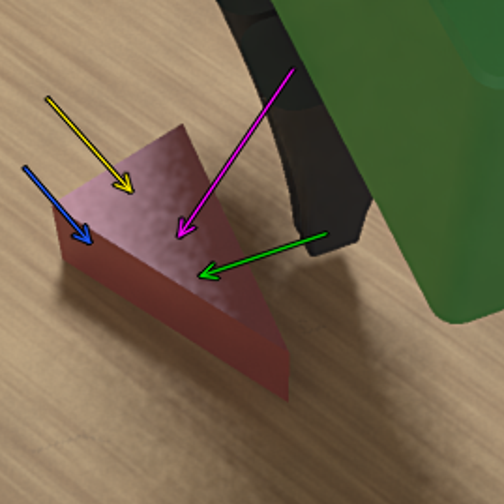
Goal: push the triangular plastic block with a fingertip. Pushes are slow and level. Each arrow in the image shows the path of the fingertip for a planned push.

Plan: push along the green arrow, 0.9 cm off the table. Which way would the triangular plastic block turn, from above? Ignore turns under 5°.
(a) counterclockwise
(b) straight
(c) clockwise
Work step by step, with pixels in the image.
The push goes from (326, 233) to (201, 275).
In the image, it goes mostly left.
The center of mass is at (175, 251).
The push's line passes below the center of mass.
Pushing left, below the center of mass, turns it clockwise.
Answer: c
